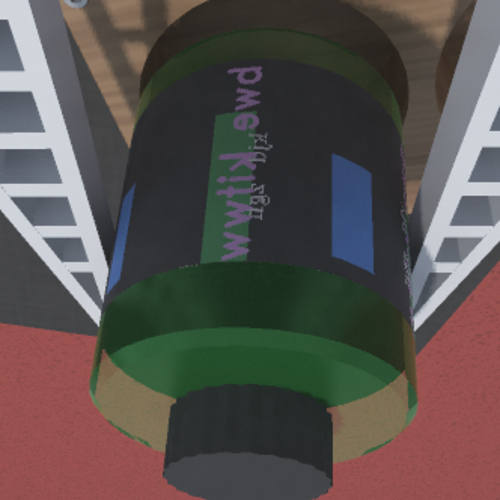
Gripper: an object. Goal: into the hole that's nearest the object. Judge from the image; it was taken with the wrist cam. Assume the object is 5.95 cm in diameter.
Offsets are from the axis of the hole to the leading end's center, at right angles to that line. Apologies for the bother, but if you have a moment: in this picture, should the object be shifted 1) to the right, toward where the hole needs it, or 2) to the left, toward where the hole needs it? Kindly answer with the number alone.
1
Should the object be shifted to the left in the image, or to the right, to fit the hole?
It should be shifted to the right.
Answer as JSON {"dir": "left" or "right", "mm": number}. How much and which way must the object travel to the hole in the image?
{"dir": "right", "mm": 0.8}
